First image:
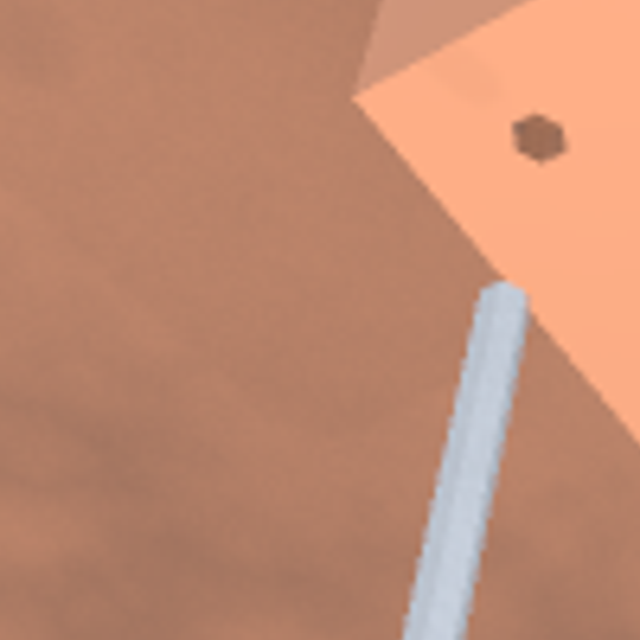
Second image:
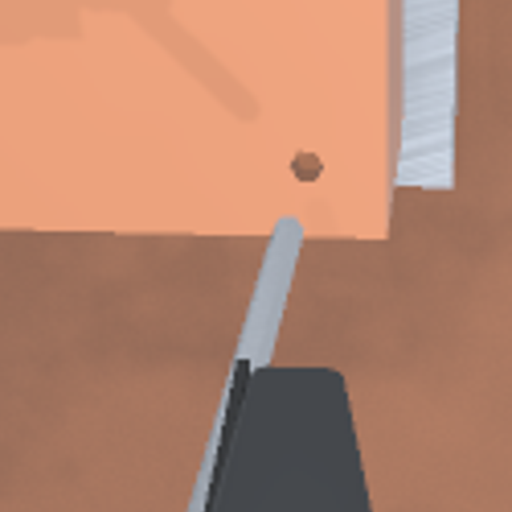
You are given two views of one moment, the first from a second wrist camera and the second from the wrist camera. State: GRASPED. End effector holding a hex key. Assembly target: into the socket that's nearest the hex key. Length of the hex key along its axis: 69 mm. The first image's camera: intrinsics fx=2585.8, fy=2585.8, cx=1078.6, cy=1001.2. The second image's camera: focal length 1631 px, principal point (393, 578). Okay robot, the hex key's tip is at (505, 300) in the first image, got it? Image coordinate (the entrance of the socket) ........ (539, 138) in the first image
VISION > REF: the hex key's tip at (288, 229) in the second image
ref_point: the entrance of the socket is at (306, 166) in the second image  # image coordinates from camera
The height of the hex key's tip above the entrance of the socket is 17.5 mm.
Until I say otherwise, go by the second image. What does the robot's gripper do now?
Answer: It's lined up and straight, so push it straight in.

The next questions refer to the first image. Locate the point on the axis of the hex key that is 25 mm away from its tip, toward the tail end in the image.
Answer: (447, 574)

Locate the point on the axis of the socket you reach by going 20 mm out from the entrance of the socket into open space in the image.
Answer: (500, 324)

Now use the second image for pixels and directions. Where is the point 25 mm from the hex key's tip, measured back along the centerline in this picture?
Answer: (257, 340)

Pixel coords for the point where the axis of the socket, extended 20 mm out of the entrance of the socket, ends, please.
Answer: (286, 238)

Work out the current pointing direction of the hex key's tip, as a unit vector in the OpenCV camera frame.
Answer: [0.06, -0.56, 0.83]

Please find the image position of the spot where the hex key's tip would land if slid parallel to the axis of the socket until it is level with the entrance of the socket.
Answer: (306, 166)

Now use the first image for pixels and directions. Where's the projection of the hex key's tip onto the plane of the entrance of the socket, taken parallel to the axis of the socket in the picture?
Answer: (539, 138)
